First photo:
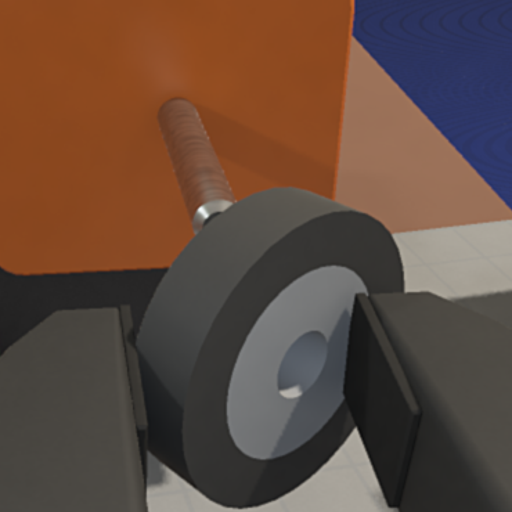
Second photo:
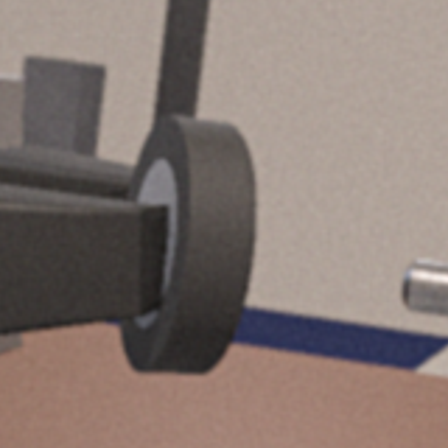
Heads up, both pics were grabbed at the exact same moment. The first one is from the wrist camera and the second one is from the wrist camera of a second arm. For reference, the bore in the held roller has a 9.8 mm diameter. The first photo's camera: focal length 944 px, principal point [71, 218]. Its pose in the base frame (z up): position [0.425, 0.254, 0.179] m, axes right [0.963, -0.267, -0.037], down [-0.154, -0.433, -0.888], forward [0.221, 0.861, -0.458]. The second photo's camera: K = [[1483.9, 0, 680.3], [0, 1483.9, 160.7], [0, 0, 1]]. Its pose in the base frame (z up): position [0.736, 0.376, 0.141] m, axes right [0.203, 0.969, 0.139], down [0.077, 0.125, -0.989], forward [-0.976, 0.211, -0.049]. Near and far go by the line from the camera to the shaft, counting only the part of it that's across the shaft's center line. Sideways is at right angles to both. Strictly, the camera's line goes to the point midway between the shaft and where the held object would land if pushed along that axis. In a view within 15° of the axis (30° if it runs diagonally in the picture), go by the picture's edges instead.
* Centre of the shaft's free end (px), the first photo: [219, 226]
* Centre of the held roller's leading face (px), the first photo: [243, 331]
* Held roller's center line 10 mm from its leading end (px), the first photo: [298, 362]
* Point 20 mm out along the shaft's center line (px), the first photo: [242, 287]
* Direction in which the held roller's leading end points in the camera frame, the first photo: [-0.60, -0.33, 0.73]
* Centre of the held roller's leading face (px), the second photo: [216, 248]
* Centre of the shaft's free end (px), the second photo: [405, 284]
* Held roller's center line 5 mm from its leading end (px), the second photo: [186, 245]
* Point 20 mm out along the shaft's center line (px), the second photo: [288, 267]
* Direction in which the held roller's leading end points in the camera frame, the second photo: [0.83, 0.12, 0.55]
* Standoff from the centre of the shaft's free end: 33.4 mm
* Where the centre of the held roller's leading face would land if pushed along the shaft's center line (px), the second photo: [409, 275]
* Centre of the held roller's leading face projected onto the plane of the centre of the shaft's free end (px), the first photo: [204, 221]
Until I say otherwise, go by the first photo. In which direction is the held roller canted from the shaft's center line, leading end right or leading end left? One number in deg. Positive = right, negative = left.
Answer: -33
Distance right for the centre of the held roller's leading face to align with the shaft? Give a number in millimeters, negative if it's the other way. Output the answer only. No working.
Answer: 2.0
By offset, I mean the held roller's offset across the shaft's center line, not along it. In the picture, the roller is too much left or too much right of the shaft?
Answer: Too much left
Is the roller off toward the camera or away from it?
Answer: toward
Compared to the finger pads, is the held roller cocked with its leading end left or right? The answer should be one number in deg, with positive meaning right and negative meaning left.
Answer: -34
